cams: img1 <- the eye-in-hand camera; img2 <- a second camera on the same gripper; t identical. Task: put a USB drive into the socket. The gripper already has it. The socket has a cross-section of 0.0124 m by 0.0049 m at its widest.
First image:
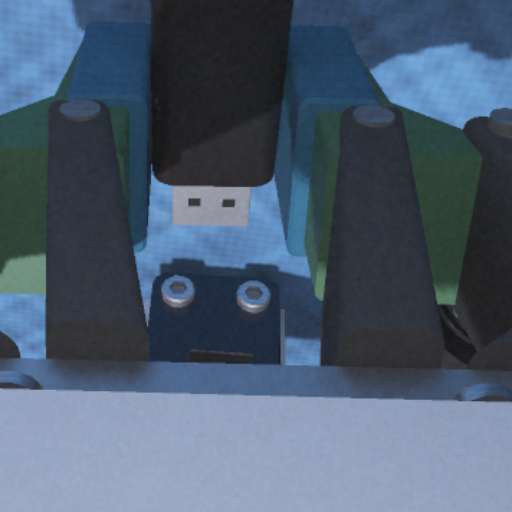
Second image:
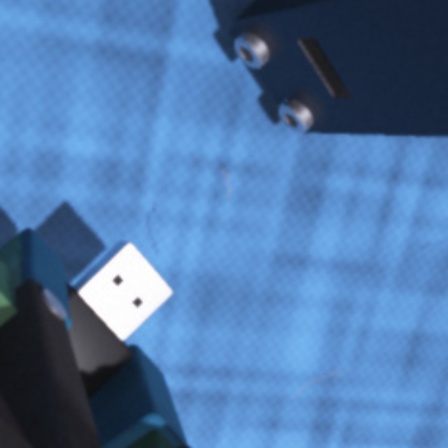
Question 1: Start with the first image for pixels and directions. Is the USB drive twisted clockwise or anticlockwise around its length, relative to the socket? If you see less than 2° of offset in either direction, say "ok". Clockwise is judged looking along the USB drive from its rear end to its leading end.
anticlockwise

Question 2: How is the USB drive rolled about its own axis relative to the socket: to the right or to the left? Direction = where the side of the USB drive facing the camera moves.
right
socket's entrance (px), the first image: (219, 362)
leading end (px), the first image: (210, 215)
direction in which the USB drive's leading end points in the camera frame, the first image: [0.01, 0.73, 0.69]
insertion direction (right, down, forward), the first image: [0.00, 0.73, 0.69]
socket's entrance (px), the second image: (324, 69)
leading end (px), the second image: (147, 265)
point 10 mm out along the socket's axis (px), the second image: (279, 112)
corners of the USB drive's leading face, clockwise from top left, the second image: (120, 238), (130, 241), (174, 292), (164, 288)
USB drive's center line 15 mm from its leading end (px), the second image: (83, 327)
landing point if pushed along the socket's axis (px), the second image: (335, 85)
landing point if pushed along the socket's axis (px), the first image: (202, 362)
